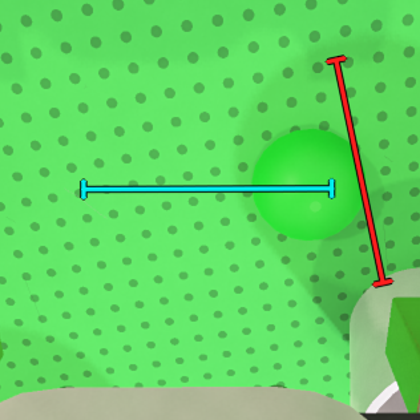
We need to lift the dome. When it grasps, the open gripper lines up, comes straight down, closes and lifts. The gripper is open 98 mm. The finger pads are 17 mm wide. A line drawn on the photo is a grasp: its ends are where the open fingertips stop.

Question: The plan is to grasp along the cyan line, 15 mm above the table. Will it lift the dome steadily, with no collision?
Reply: No.
